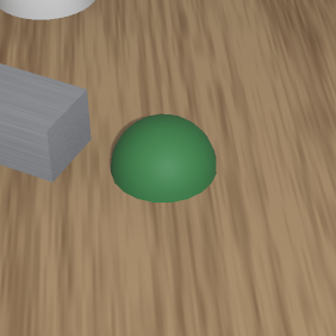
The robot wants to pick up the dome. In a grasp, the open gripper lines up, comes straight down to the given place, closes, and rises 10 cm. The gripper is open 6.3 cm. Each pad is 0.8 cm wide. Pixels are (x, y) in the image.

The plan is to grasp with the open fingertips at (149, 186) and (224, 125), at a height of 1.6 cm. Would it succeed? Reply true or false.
false
